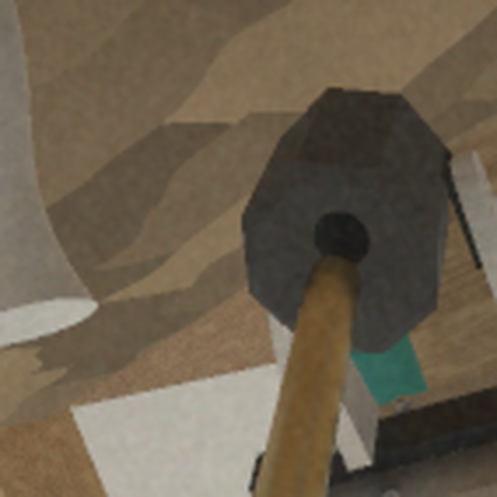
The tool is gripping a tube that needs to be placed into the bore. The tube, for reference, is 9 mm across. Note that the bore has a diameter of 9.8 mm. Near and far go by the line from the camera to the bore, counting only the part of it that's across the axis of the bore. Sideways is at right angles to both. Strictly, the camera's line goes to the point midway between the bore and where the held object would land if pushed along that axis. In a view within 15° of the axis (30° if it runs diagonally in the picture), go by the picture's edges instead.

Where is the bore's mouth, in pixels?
(341, 239)
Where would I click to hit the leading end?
(335, 281)
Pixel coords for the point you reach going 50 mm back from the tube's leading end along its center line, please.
(298, 457)
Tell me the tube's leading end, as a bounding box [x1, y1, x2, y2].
[308, 255, 361, 305]
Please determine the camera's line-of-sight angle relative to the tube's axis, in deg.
28°
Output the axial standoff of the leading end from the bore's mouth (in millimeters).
10 mm
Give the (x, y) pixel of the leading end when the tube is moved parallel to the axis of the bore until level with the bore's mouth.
(342, 256)
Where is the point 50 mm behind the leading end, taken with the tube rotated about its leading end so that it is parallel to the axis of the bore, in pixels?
(284, 445)
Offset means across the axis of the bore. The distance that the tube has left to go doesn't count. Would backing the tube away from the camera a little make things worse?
Yes
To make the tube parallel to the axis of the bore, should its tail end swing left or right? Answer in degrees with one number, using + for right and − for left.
-3
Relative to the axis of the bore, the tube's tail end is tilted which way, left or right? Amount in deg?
Right, 3°
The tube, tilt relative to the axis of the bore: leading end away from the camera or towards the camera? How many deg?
Towards, 1°
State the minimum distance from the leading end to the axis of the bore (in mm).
3 mm
